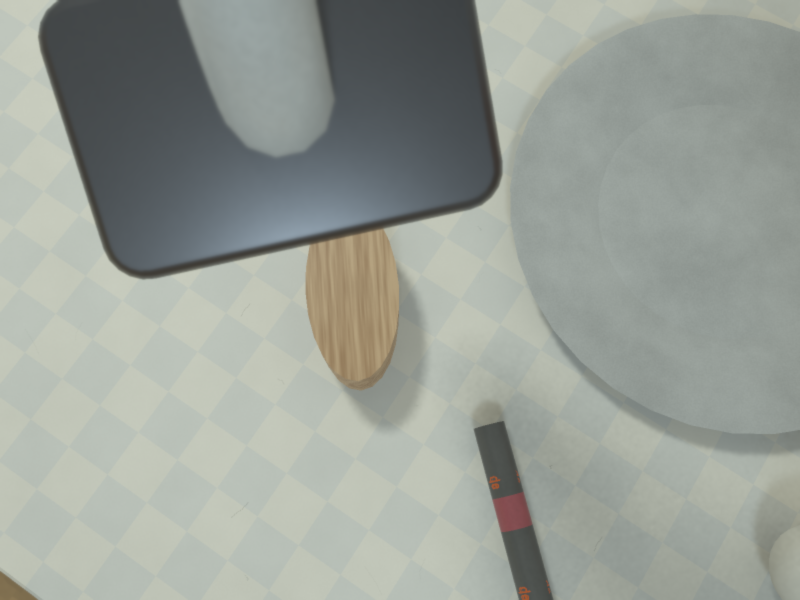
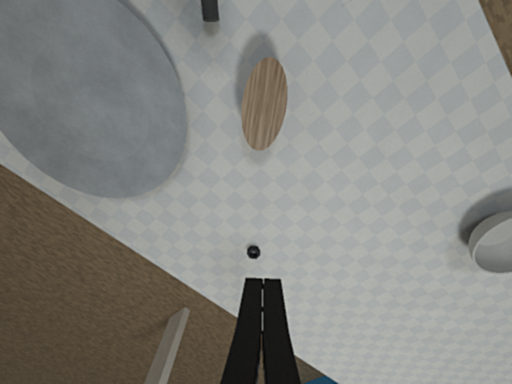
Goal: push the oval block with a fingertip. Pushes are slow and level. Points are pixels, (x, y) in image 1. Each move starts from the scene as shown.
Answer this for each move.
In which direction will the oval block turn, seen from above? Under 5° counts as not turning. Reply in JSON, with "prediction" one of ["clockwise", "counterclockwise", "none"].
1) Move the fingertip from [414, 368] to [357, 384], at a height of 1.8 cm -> {"prediction": "clockwise"}
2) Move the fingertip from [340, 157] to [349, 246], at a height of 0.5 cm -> {"prediction": "none"}
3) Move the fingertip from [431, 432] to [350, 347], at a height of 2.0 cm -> {"prediction": "clockwise"}
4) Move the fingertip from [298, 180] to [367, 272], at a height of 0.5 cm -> {"prediction": "clockwise"}
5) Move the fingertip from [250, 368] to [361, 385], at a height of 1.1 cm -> {"prediction": "counterclockwise"}
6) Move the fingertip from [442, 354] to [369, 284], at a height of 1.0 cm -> {"prediction": "counterclockwise"}
